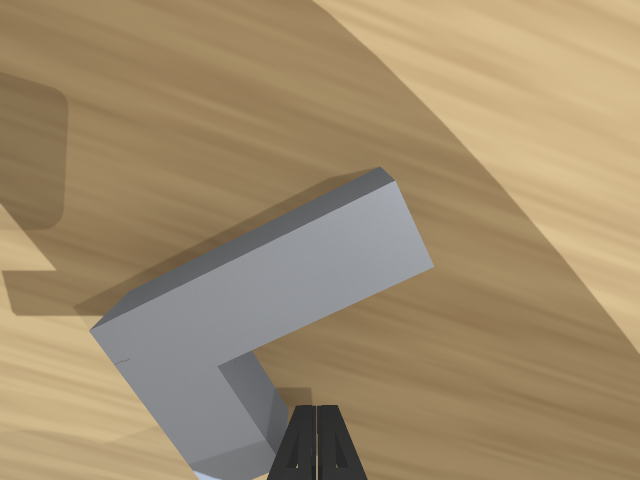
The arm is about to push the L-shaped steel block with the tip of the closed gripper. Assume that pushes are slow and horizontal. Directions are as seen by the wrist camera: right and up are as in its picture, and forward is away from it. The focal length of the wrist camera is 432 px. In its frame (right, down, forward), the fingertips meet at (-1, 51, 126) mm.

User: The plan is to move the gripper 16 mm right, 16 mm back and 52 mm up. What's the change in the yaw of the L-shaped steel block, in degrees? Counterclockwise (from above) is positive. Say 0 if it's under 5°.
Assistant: 15
